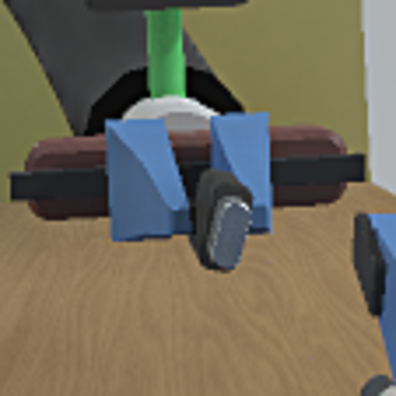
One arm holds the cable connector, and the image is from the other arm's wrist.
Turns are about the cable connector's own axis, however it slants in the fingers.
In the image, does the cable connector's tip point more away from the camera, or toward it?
toward
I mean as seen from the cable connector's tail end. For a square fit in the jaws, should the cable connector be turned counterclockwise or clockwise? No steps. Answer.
clockwise
